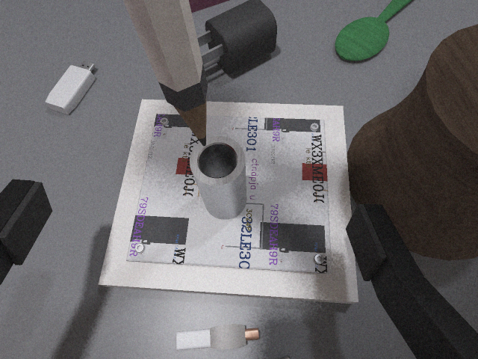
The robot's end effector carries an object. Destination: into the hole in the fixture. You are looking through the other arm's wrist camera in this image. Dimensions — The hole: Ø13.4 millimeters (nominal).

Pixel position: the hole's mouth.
(217, 159)
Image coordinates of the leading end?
(204, 144)
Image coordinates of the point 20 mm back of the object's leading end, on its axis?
(191, 105)
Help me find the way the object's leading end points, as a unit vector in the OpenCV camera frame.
[0.06, 0.39, 0.92]
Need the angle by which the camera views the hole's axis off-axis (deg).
28 degrees
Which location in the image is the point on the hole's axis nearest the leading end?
(212, 137)
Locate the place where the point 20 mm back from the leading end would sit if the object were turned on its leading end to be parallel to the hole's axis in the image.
(193, 104)
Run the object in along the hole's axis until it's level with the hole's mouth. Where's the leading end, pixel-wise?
(209, 166)
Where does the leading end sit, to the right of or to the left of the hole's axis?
Left
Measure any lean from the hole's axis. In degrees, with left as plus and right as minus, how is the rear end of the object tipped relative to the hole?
+2°
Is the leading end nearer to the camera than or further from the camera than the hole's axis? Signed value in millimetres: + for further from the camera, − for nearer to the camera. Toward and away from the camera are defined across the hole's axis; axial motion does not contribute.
-1.9
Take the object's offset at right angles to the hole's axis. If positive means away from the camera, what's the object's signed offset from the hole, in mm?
-1.9 mm
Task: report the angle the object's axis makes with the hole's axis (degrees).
2 degrees
